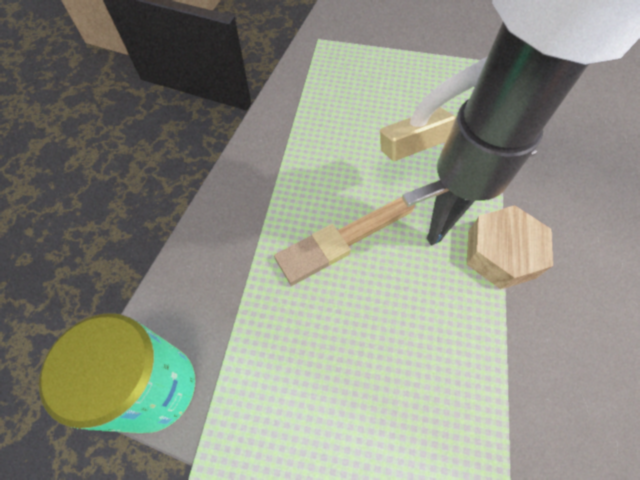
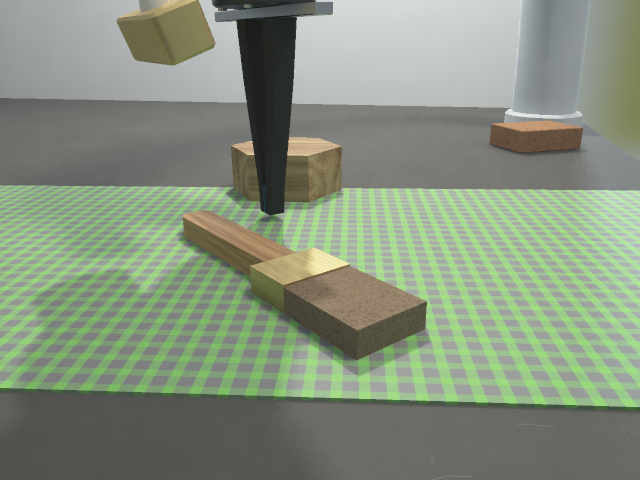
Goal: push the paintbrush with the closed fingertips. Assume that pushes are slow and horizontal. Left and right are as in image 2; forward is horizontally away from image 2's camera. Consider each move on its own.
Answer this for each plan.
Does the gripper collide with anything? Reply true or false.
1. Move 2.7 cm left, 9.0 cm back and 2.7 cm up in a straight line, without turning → false
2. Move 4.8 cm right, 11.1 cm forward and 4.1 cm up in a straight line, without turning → true
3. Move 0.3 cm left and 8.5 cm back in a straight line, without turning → true
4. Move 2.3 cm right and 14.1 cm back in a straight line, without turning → true
